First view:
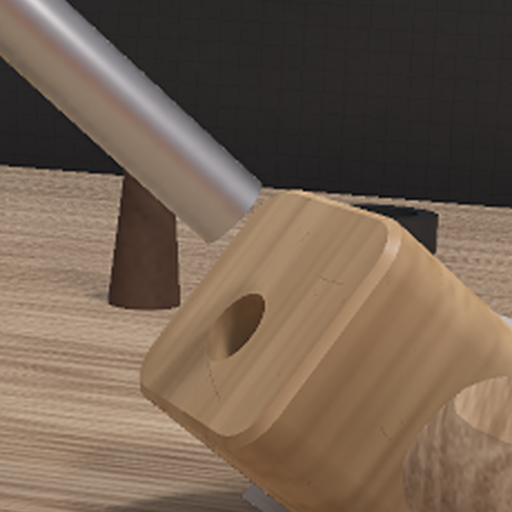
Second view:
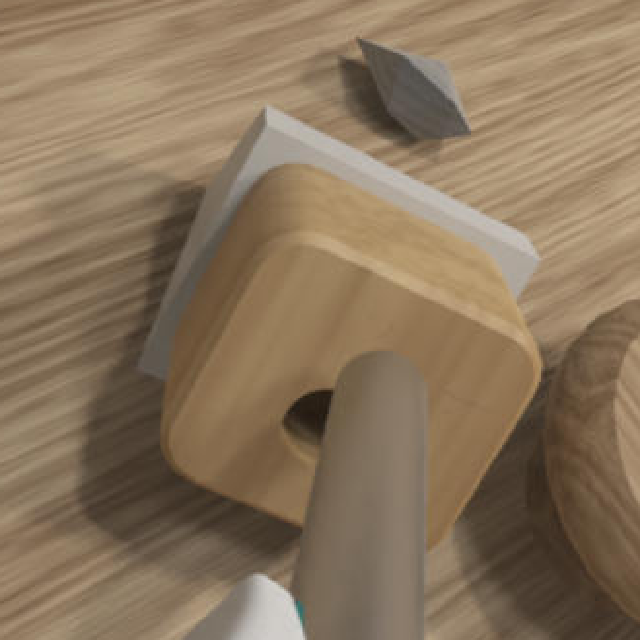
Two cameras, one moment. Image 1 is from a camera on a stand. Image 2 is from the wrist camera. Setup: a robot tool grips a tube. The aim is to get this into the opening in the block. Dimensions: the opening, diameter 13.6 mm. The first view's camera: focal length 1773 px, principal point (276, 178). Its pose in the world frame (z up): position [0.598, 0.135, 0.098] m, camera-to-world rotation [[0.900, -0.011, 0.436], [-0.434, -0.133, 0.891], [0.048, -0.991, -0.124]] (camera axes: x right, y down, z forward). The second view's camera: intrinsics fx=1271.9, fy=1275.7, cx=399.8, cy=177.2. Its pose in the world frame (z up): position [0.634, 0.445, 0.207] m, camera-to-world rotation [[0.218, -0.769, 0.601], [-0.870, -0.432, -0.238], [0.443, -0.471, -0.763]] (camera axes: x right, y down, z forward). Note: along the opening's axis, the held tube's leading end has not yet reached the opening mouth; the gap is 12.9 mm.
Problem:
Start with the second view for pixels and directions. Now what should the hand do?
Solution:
Tilt the tube's tail end 7° right and 8° away from the camera, pivoting on its tip. Move the tube 8.5 mm left and 11.2 mm away from the camera. Then slide it straight in.
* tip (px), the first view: (233, 212)
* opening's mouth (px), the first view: (234, 327)
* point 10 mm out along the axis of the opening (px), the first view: (191, 291)
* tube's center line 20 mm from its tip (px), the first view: (143, 129)
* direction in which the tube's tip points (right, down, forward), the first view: [0.71, 0.66, 0.24]
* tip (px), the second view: (380, 395)
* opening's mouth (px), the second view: (325, 429)
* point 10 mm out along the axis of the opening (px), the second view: (329, 464)
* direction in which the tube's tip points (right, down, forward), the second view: [0.03, -0.18, 0.98]
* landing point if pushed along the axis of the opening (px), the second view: (372, 354)
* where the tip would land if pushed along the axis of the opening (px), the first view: (286, 259)
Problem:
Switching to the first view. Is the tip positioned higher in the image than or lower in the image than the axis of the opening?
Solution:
higher
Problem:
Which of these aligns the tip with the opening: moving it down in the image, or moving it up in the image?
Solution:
down
